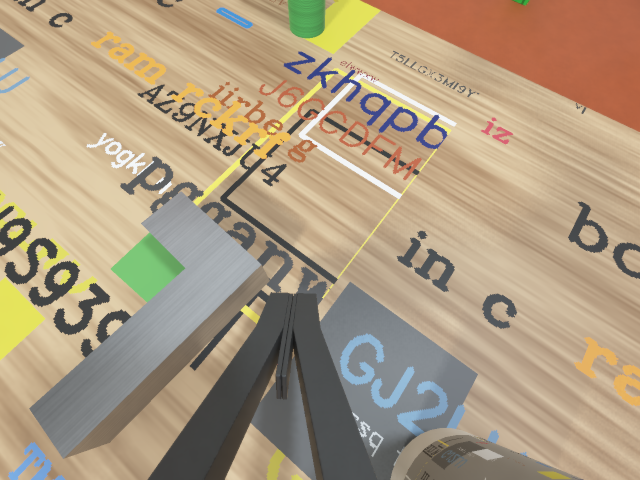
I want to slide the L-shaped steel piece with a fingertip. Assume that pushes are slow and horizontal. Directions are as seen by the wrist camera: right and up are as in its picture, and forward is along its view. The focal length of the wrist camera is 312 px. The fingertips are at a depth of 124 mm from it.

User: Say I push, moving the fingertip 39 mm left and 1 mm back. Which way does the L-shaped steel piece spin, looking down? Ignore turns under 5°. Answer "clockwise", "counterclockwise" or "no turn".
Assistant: counterclockwise

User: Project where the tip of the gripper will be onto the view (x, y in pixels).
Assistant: (195, 304)

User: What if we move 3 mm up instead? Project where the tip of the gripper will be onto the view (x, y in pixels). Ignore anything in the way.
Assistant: (293, 294)

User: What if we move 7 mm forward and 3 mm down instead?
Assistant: (295, 306)

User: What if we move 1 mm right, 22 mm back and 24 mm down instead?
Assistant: (291, 391)

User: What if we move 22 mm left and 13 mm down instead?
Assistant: (238, 336)

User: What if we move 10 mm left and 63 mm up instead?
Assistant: (268, 146)
